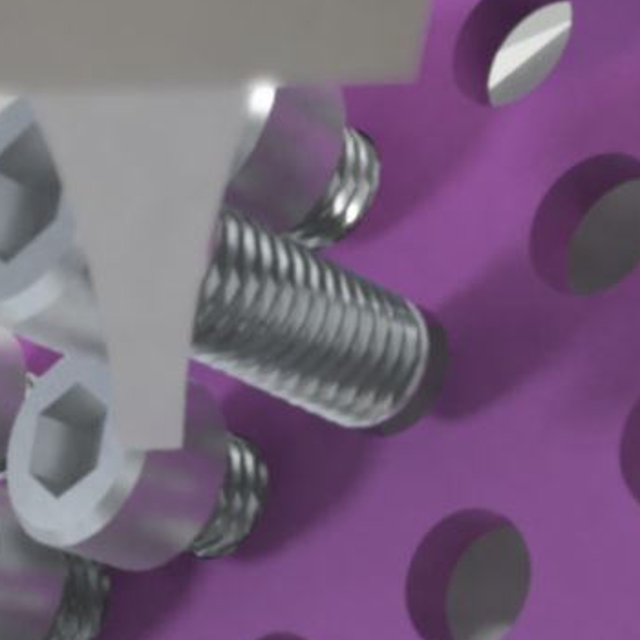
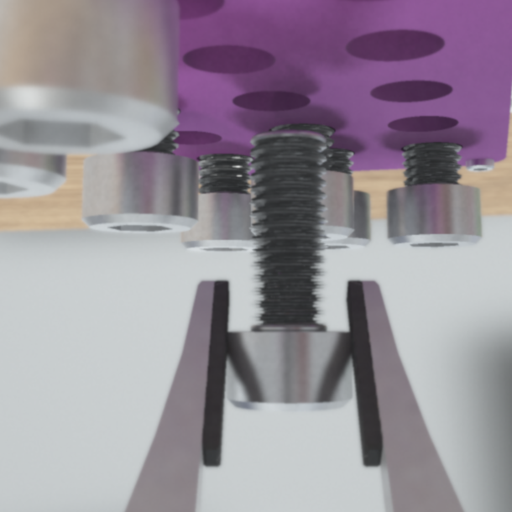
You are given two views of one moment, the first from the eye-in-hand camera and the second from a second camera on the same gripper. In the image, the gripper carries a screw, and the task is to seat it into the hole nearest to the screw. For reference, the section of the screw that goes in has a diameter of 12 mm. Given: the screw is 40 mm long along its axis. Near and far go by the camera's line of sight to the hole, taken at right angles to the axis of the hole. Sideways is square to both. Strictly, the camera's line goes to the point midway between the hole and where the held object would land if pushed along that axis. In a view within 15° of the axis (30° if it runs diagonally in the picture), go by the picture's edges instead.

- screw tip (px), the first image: (375, 362)
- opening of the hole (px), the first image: (391, 370)
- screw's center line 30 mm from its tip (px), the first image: (121, 240)
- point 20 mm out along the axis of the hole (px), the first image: (239, 297)
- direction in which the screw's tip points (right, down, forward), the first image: [0.73, 0.26, 0.64]
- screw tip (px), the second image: (288, 137)
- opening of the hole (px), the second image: (271, 101)
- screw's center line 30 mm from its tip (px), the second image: (288, 336)
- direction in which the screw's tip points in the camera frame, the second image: [0.00, -0.99, 0.15]
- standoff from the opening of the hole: 6.5 mm
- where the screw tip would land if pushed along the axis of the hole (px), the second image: (288, 96)
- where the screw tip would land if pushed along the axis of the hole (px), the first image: (422, 385)

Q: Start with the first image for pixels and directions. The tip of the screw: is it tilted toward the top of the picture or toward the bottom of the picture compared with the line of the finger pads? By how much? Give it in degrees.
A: 0 deg

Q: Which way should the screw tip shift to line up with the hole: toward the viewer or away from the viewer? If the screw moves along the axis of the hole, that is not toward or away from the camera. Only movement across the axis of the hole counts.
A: away

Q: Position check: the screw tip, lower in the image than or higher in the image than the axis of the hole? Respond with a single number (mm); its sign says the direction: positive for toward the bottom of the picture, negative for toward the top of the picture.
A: 0.0

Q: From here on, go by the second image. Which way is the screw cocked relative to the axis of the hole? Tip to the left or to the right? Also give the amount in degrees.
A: 0 deg
